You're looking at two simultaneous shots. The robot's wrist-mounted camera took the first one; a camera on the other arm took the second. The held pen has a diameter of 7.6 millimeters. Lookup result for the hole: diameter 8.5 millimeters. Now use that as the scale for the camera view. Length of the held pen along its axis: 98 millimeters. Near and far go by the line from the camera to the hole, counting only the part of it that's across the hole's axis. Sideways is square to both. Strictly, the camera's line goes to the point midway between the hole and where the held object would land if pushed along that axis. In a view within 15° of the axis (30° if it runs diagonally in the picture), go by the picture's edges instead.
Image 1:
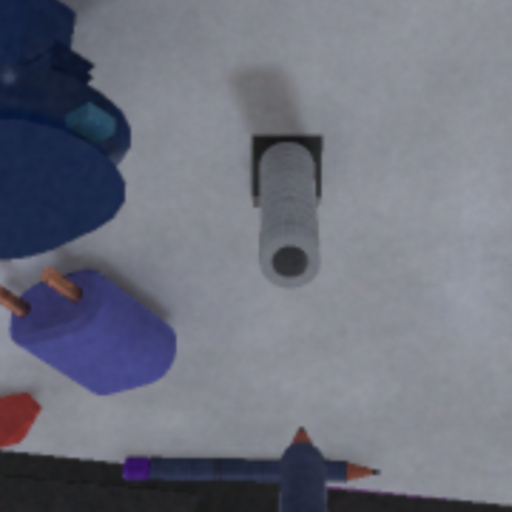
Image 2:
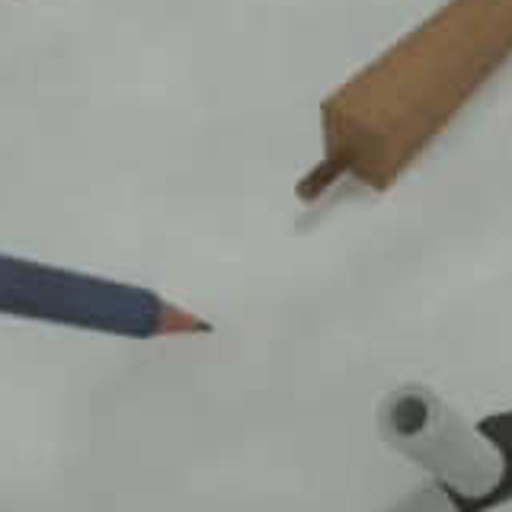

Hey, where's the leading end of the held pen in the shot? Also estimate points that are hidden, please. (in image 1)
(301, 428)
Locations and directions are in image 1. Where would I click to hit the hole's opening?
(290, 261)
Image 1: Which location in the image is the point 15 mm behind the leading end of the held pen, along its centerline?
(302, 470)
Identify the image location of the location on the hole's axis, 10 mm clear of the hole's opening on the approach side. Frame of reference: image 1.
(290, 289)
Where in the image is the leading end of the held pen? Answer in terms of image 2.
(211, 328)
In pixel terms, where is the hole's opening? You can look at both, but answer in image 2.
(408, 415)
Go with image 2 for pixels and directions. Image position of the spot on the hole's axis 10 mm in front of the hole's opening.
(388, 400)
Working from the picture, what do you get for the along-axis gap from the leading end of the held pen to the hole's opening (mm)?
60.7
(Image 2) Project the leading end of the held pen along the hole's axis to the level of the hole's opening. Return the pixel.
(372, 439)
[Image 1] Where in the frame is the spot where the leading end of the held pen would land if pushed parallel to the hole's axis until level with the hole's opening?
(293, 227)
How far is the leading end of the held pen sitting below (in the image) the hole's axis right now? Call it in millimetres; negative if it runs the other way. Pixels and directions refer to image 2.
+8.3
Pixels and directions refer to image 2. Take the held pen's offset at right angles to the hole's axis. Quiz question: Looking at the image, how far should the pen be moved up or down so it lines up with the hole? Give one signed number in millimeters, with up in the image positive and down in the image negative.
+8.3 mm
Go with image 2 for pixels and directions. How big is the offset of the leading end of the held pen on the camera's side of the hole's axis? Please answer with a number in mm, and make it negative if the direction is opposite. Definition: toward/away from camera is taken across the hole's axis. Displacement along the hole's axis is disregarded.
-3.6
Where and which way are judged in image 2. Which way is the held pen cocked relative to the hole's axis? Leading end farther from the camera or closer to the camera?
closer
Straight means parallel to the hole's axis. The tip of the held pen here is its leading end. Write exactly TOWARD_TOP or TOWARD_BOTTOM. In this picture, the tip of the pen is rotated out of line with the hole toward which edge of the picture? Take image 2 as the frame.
TOWARD_TOP
